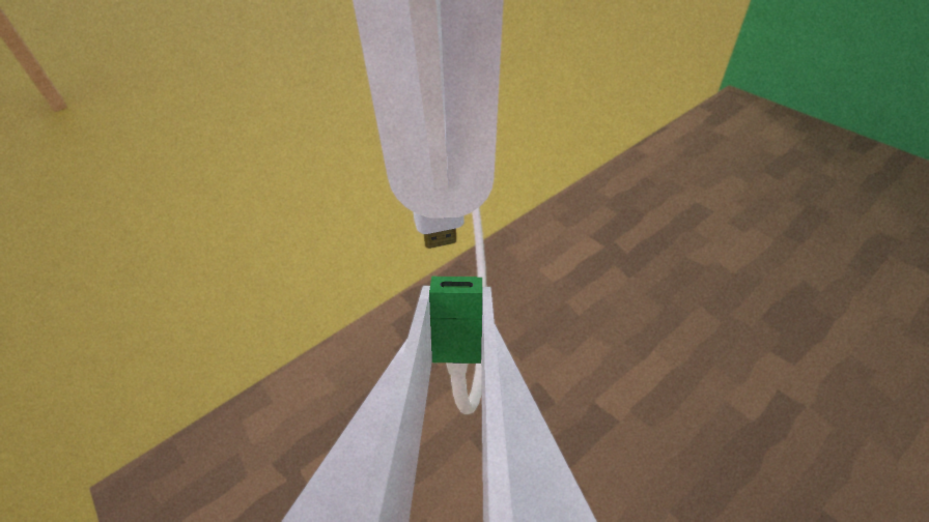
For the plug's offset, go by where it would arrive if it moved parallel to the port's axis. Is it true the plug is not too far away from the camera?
No

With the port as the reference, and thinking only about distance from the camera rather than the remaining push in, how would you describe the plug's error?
Further from the camera than the target

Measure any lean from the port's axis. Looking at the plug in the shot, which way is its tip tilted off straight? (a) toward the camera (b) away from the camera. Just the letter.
b

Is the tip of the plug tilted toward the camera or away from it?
away

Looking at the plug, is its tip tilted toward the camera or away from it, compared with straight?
away

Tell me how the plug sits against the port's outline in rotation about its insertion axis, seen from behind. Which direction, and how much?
Counterclockwise, 17 degrees

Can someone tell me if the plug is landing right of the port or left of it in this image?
It's landing left of it.

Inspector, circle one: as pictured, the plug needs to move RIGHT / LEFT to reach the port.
Right

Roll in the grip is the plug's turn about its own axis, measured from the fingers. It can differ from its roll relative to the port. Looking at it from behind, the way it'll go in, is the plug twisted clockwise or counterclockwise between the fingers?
counterclockwise

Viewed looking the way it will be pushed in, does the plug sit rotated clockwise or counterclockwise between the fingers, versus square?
counterclockwise

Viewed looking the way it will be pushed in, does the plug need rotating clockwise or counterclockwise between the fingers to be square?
clockwise
